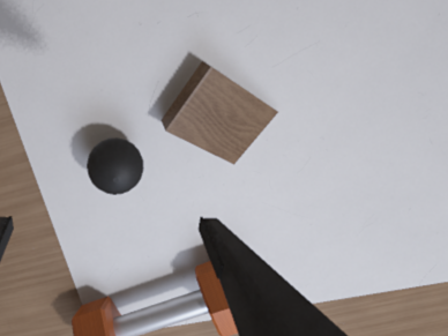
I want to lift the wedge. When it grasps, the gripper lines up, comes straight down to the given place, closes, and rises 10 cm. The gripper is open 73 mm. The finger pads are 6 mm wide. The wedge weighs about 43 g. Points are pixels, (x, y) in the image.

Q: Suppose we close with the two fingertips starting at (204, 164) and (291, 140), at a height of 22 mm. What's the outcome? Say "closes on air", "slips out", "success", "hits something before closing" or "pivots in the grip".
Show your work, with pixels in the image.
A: Way in: clear.
Between the pads: nothing. They close 11 mm short of it.
Answer: closes on air
